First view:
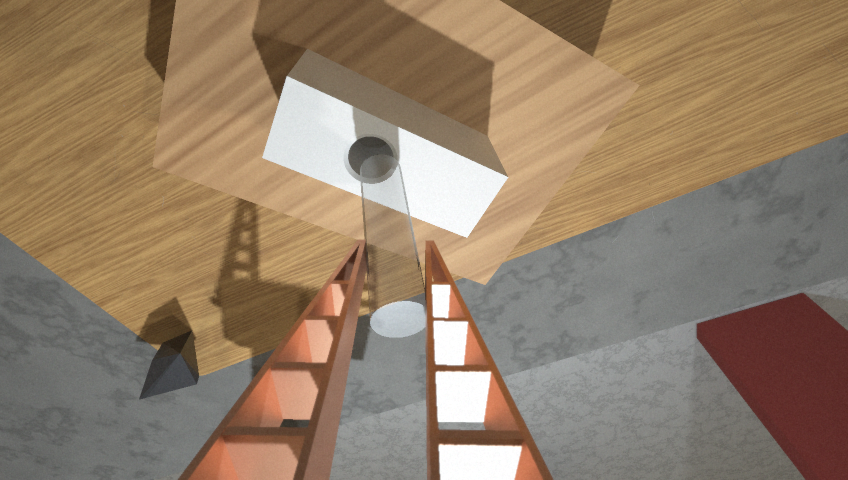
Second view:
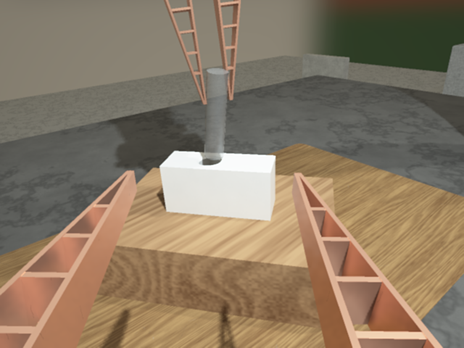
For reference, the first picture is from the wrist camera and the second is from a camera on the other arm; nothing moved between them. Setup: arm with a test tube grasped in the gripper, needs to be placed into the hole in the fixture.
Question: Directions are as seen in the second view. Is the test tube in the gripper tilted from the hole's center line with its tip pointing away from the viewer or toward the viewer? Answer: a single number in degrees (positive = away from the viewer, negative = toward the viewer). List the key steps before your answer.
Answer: If it were straight, the test tube would be seen about 67° from end-on
It's seen about 61° from end-on
Its back end leans 67 - 61 = 6° toward the viewer, so its tip points away from the viewer
Final answer: 6
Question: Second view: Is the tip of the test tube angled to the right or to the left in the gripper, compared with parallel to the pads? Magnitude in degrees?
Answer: left, 9°
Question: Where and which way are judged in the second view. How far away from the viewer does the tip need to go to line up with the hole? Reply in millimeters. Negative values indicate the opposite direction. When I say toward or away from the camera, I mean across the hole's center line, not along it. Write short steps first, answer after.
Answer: The second view: tip at [213, 156], hole at [209, 160]
The first view: tip at [380, 170], hole at [370, 159]
Let g be the gap along the axis, d the offset away from the second view's camera, and s the offset to the right in the second view
s ≈ 4.2 mm
In the second view it looks 3.5 mm out along the axis: 0.92 g + 0.4 d = 3.5
In the first view it looks 3.8 mm out along the axis: 0.42 g - 0.91 d = 3.8
Solving: g = 4.7 mm, d = -2.0 mm
Final answer: 2.0
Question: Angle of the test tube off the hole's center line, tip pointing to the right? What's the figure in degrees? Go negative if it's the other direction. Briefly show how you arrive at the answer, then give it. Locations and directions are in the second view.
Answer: Tip at [213, 156]
50 mm back along its center line: [216, 100]
If it were straight, that would be at [209, 98]
The difference has a component of 6.5 px to the right
At about 1.26 px/mm, that's 6.5 / 1.26 = 5.2 mm
Its back end leans asin(5.2 / 50) = 6° that way, so its tip points to the left
Final answer: -6
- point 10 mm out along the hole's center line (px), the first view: [369, 170]
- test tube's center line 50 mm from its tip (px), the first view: [392, 259]
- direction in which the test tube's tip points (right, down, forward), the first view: [-0.14, -0.68, 0.72]
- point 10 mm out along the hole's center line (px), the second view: [208, 149]
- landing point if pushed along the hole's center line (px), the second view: [214, 161]
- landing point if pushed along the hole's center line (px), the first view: [380, 165]
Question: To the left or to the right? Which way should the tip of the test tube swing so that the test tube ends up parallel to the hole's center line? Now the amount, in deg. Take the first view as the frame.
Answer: right, 6°
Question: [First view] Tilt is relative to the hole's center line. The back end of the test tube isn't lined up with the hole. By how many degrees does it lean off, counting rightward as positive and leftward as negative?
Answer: +6°
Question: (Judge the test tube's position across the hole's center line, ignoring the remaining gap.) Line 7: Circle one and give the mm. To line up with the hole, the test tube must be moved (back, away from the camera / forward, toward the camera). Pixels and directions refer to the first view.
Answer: Forward, toward the camera, 2.1 mm
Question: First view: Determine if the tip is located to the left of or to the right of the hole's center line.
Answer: right
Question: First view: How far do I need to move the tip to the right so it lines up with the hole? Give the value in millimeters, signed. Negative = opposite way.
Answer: -4.2
